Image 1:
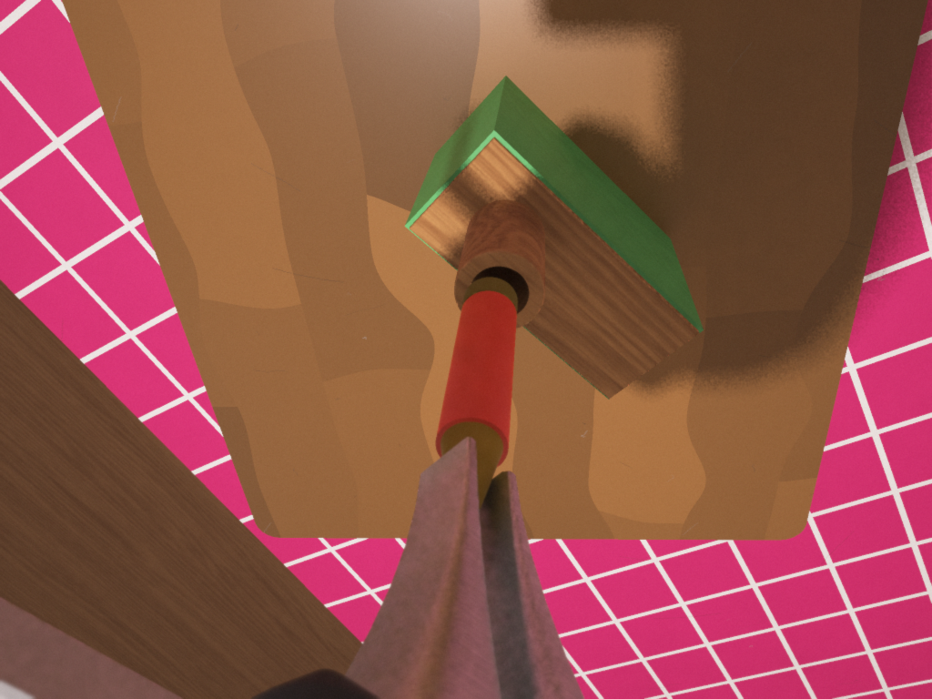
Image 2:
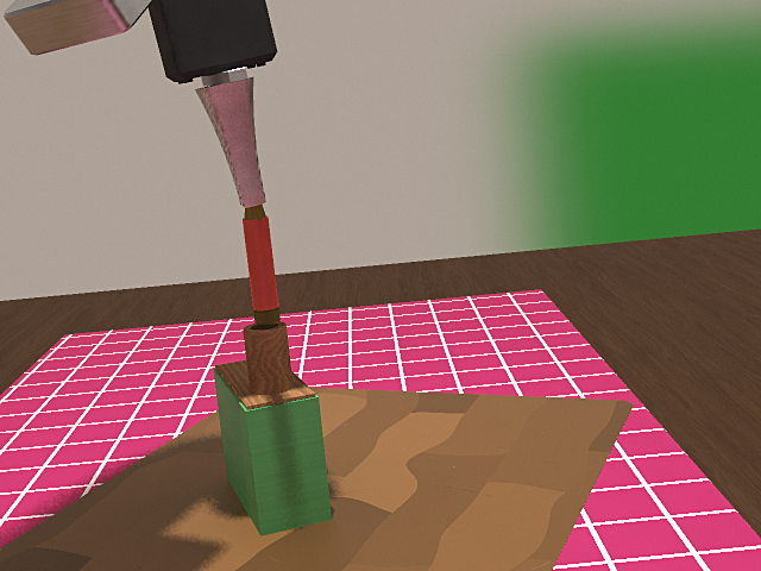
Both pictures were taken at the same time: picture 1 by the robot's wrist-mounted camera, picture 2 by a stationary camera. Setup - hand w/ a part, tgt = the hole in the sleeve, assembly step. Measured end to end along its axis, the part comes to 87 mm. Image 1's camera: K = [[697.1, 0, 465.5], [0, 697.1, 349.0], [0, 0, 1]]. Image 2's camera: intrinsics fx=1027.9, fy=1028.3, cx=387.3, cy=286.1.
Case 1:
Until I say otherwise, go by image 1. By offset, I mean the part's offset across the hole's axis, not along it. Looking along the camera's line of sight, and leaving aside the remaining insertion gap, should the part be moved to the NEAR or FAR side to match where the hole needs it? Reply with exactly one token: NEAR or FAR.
NEAR

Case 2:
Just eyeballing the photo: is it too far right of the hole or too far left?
It's too far left.

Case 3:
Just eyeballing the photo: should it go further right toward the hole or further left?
It should go further right.
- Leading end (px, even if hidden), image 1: (490, 299)
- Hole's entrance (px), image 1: (499, 293)
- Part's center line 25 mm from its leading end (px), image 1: (484, 349)
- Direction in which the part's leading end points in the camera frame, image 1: [0.09, -0.54, 0.84]
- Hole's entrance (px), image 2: (264, 326)
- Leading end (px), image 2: (267, 322)
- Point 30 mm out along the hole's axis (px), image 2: (258, 275)
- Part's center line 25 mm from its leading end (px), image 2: (262, 279)
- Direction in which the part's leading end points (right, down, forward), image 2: [0.09, 0.97, 0.21]
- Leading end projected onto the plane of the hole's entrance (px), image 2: (268, 326)
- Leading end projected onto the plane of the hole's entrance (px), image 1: (491, 295)

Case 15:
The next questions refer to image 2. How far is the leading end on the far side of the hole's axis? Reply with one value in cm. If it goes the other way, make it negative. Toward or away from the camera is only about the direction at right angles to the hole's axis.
-0.1

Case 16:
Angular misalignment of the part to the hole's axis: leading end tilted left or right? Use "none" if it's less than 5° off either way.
none

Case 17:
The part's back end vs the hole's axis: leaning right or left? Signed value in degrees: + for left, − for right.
0
